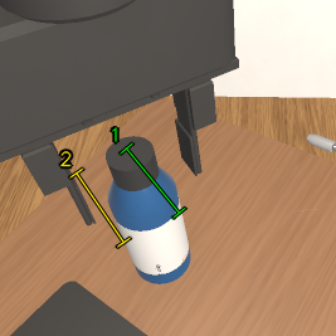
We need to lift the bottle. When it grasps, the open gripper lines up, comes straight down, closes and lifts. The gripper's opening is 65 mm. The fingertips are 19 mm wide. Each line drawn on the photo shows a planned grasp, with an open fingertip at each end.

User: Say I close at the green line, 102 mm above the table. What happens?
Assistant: It's held firmly, and lifts cleanly.
